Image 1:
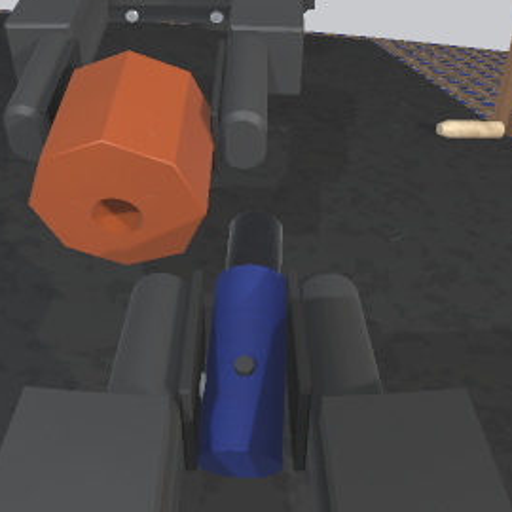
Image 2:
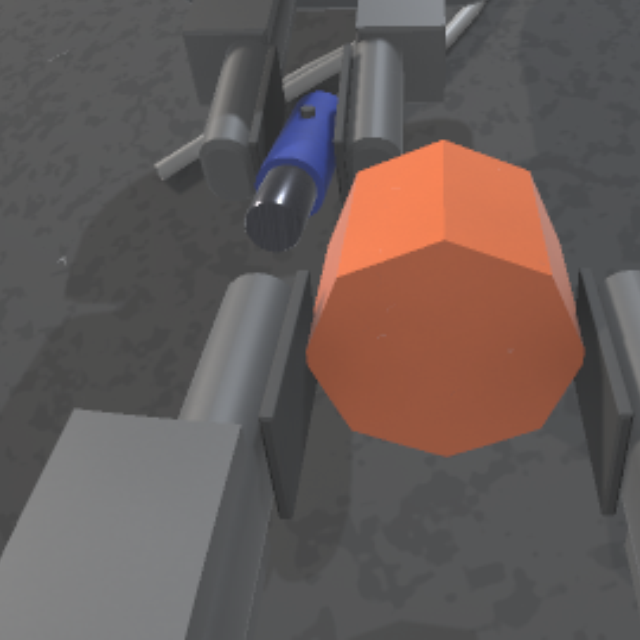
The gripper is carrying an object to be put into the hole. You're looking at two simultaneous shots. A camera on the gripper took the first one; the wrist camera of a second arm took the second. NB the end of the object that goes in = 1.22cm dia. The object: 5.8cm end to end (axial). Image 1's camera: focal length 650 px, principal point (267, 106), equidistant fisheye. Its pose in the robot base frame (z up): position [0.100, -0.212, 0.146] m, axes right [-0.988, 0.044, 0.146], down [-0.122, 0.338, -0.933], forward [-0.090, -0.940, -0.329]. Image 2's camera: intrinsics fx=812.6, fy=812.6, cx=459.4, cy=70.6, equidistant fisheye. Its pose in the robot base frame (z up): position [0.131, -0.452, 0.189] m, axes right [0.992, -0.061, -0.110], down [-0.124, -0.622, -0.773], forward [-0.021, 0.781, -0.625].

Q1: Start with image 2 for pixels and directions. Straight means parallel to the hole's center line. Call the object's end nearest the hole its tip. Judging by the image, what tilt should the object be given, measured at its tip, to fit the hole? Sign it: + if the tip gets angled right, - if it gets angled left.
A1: 2°

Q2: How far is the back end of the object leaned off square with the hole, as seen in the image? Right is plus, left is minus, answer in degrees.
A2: 2°
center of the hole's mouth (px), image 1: (116, 216)
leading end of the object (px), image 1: (256, 226)
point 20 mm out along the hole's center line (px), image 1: (102, 281)
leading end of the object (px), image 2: (272, 227)
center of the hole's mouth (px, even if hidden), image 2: (443, 254)
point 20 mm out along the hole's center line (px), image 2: (442, 205)
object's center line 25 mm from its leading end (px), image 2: (296, 174)
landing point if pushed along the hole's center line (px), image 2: (268, 239)
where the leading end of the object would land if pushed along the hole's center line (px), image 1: (256, 212)

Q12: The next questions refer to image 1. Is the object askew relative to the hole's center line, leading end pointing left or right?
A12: right

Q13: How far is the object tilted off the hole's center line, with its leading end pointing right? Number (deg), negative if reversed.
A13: 2

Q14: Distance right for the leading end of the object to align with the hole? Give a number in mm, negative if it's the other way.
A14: -33.7

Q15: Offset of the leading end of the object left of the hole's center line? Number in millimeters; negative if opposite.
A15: -33.7
